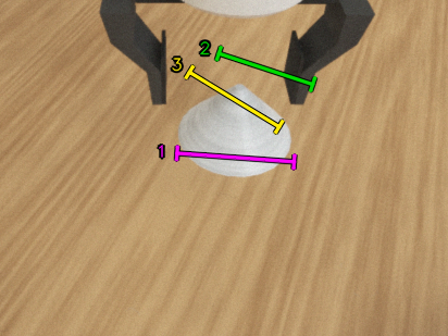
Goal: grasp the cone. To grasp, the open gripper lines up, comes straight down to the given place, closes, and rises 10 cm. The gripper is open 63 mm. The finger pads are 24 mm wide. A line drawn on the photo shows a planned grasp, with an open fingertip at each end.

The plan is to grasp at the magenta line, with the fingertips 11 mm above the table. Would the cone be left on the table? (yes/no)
yes
